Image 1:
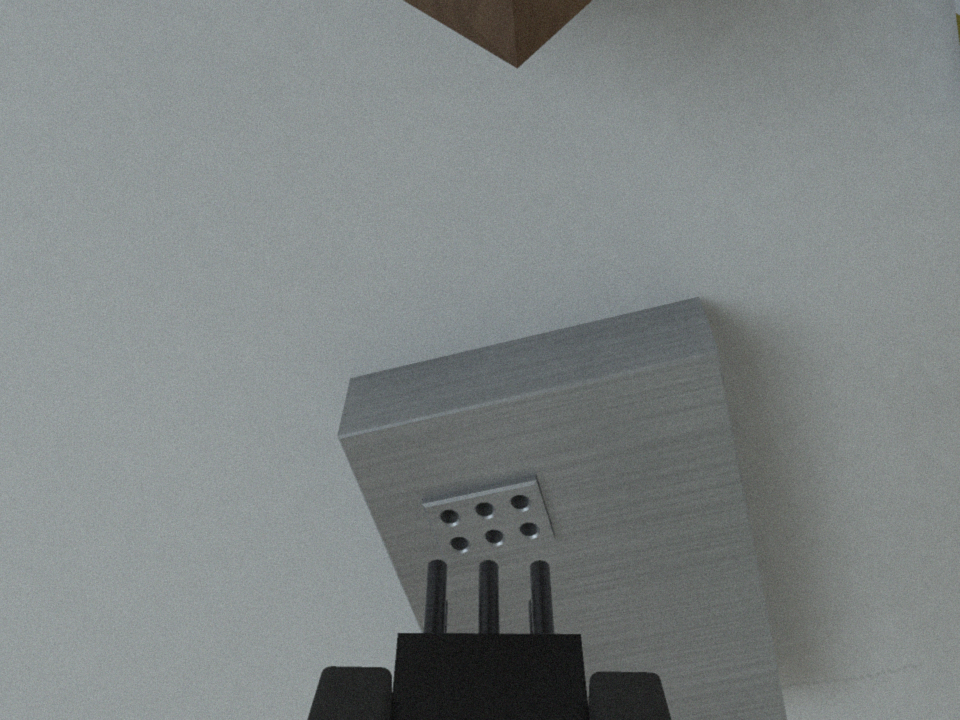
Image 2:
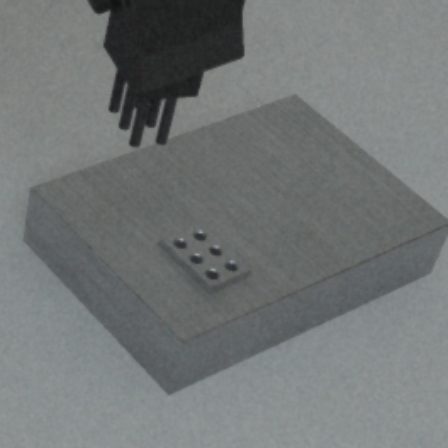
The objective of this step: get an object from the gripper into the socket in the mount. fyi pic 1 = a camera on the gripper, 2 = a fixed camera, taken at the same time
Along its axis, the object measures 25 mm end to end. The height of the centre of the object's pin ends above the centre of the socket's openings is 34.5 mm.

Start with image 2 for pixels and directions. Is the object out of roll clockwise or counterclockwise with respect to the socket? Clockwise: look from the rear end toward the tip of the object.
clockwise

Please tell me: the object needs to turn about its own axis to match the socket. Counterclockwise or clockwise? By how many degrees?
16° counterclockwise

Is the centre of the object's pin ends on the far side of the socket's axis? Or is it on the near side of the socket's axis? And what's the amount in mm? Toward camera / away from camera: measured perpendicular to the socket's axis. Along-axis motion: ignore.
11 mm to the near side

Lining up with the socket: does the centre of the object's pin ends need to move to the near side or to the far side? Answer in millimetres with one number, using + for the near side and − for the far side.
-11

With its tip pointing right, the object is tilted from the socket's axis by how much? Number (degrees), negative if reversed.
-1

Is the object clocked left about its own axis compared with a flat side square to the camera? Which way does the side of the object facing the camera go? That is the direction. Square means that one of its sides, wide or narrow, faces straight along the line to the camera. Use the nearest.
no

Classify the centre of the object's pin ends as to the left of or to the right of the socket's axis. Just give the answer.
left

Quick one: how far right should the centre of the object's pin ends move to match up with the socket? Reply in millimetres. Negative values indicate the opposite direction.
+18
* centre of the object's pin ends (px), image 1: (488, 585)
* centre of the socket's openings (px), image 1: (489, 524)
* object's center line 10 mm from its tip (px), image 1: (488, 664)
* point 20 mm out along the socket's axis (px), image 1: (488, 630)
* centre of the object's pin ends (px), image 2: (137, 125)
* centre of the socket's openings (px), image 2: (206, 254)
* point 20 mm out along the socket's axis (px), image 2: (227, 175)
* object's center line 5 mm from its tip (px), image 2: (142, 101)
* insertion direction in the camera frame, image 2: [-0.12, 0.66, 0.74]
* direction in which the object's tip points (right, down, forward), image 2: [-0.15, 0.68, 0.72]
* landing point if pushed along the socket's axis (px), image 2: (108, 269)
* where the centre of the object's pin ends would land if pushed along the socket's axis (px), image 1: (490, 397)
